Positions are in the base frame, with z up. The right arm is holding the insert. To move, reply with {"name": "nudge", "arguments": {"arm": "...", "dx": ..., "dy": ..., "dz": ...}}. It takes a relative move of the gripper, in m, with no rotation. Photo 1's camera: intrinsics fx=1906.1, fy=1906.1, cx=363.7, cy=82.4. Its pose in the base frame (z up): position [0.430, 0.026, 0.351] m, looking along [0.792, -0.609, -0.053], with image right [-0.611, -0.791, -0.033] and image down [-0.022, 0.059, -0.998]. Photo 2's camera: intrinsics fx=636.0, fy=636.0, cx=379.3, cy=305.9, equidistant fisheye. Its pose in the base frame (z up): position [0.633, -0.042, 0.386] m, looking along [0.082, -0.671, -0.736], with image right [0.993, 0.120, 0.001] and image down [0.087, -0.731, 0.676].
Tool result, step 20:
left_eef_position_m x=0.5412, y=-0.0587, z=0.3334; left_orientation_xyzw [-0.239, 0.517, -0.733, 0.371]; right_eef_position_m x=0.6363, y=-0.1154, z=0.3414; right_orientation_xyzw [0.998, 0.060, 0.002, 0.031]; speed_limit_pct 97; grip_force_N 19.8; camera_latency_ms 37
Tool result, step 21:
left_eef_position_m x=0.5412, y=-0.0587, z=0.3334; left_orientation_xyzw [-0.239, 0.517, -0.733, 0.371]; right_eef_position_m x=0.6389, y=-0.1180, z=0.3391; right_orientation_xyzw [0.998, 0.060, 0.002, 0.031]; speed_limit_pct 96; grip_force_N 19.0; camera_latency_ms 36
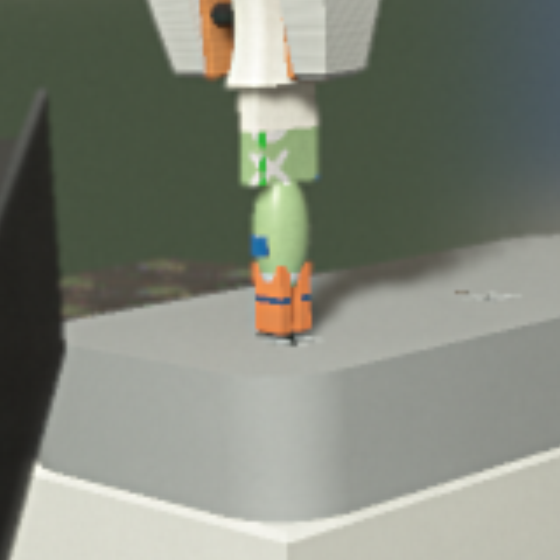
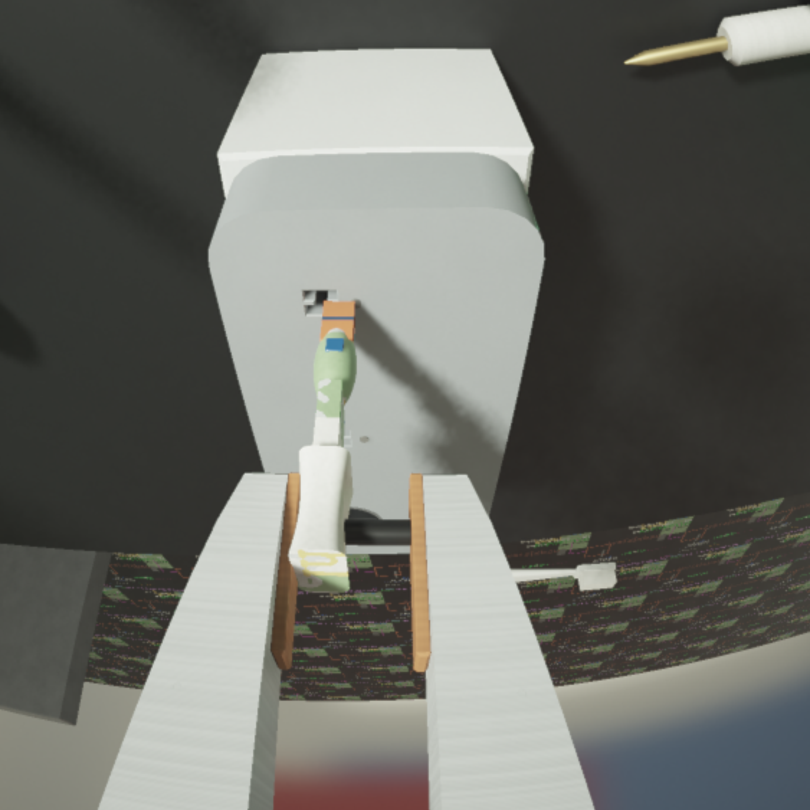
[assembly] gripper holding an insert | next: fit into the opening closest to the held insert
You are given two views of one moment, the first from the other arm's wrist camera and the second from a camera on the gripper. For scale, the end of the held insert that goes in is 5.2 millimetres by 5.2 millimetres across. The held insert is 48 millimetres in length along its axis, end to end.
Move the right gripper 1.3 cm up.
{"name": "nudge", "arguments": {"arm": "right", "dx": 0.0000, "dy": 0.0000, "dz": 0.0130}}
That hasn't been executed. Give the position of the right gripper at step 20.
x=0.6363, y=-0.1154, z=0.3414
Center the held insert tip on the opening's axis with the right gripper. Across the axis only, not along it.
{"name": "nudge", "arguments": {"arm": "right", "dx": -0.0033, "dy": 0.0007, "dz": 0.0000}}
